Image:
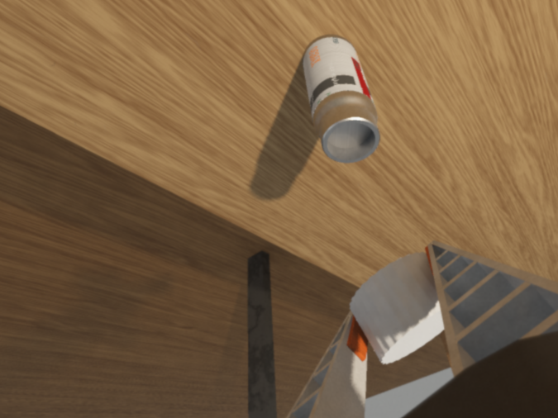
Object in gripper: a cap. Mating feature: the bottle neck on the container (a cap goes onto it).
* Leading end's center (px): (391,283)
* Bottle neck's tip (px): (351,142)
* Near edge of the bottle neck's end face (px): (345,120)
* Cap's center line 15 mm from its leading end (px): (413,316)
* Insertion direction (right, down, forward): [-0.21, -0.77, 0.61]
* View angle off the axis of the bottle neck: 43°
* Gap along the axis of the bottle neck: 82 mm
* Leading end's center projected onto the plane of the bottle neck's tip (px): (352,140)
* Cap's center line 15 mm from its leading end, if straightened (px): (401,320)
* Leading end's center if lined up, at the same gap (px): (388,285)

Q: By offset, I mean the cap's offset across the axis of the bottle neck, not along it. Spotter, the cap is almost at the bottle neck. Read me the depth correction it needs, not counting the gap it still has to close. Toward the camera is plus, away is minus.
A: -1 mm

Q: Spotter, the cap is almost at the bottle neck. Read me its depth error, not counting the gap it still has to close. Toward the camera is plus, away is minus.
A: +1 mm

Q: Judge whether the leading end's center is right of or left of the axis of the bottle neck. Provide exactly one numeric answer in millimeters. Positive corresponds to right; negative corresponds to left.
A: 1

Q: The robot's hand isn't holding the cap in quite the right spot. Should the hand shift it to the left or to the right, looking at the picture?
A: It should shift it to the left.

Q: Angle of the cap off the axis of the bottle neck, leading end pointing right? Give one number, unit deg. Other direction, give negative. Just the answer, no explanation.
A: -19

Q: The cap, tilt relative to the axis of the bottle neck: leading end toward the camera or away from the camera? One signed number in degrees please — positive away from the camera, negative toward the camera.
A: -5

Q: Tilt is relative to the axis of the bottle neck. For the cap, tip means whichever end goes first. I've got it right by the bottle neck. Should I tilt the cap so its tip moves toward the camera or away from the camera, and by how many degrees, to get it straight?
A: Tip away from the camera, 5°
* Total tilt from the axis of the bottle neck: 19°
